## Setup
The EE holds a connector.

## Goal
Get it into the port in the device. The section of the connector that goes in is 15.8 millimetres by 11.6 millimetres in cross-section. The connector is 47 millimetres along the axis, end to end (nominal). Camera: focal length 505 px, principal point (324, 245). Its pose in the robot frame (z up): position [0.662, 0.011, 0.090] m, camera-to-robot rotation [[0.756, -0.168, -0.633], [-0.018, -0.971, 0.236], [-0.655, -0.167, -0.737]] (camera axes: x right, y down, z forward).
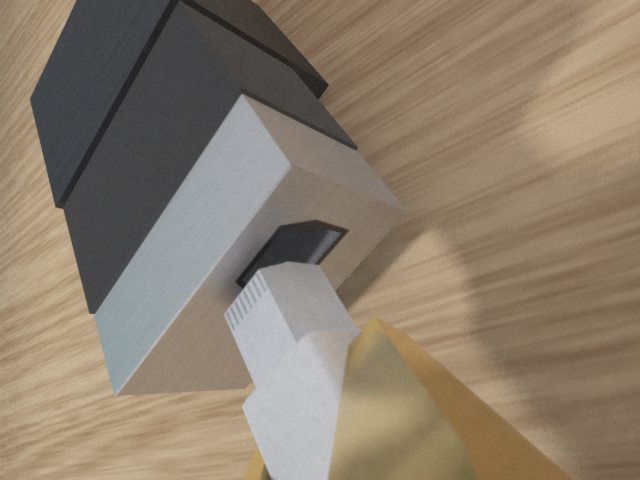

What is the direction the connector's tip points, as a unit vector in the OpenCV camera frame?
[-0.45, -0.71, 0.54]
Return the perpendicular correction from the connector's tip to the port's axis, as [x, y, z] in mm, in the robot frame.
[4.6, 3.3, -1.7]
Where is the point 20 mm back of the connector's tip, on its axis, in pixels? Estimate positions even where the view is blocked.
(321, 397)
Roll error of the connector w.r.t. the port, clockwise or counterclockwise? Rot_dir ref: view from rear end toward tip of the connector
counterclockwise
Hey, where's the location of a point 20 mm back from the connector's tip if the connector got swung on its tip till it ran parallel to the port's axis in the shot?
(321, 395)
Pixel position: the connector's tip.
(268, 292)
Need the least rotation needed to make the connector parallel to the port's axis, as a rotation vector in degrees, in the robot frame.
[-1, -1, 1]
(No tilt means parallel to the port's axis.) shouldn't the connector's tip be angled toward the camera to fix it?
no
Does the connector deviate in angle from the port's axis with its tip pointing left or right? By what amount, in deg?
right, 0.6°
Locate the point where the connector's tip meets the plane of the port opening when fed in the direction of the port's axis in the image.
(262, 282)
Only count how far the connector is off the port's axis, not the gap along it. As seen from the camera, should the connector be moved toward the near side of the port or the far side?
near
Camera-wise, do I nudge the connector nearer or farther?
nearer
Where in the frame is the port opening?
(288, 261)
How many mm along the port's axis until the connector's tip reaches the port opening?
2.4 mm
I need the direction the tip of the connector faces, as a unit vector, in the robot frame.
[-0.56, 0.83, 0.02]
